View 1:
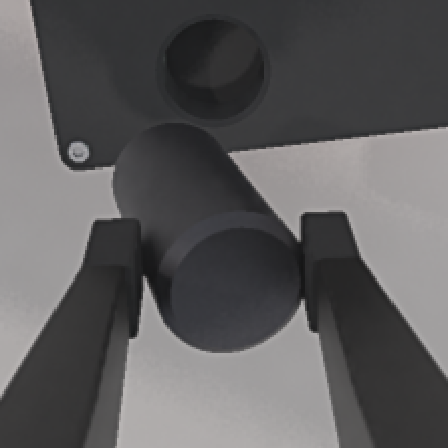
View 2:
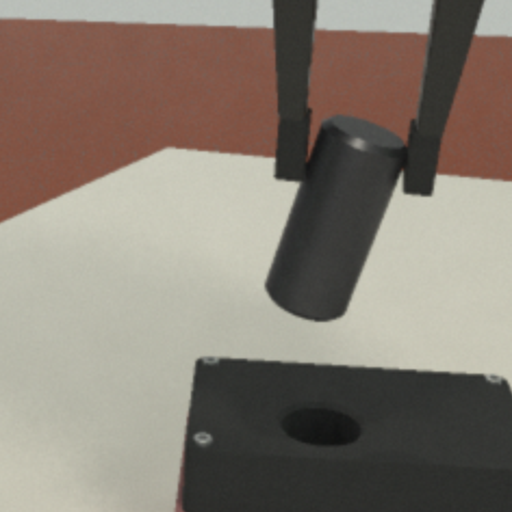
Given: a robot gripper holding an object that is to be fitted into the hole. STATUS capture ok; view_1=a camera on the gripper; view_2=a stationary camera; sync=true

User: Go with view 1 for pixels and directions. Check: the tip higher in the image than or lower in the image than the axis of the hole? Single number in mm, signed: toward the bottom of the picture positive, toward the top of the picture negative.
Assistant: 13

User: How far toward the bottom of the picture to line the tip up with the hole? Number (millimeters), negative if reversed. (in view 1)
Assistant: -13

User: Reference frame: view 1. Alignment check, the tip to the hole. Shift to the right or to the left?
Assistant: Right

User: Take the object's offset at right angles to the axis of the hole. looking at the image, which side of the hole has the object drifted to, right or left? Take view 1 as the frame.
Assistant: left

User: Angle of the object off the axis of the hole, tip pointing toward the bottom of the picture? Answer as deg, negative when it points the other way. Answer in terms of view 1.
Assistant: -1

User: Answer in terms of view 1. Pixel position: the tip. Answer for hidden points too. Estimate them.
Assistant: (170, 177)

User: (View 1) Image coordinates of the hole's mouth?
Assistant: (213, 72)

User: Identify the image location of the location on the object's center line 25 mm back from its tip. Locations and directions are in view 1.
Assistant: (195, 220)

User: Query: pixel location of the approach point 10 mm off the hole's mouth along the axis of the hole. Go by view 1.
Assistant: (213, 80)

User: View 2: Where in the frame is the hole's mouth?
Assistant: (321, 423)

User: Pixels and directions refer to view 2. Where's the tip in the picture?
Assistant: (303, 302)

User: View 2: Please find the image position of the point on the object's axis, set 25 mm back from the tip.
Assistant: (331, 228)

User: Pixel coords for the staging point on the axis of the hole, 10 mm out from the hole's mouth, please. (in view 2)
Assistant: (324, 396)

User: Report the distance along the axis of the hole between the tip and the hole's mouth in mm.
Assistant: 47 mm

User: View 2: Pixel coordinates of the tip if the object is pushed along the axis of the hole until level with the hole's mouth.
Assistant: (290, 439)

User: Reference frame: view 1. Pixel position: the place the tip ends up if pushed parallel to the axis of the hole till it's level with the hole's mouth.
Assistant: (179, 120)
